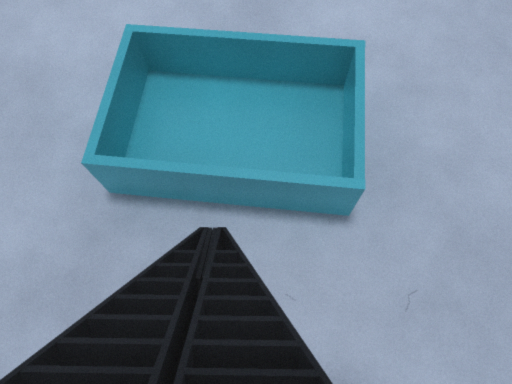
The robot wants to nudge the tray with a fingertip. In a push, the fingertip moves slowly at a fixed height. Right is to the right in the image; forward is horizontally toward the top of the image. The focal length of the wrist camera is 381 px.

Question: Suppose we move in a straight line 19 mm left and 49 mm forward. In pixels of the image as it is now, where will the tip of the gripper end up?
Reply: (172, 131)

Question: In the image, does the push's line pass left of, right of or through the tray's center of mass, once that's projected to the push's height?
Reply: Left of it

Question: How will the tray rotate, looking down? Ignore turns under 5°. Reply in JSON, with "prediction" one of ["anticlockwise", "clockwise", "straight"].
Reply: {"prediction": "clockwise"}

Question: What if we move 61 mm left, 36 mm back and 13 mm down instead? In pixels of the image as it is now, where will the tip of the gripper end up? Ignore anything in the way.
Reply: (45, 353)

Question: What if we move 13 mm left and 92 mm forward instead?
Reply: (195, 50)
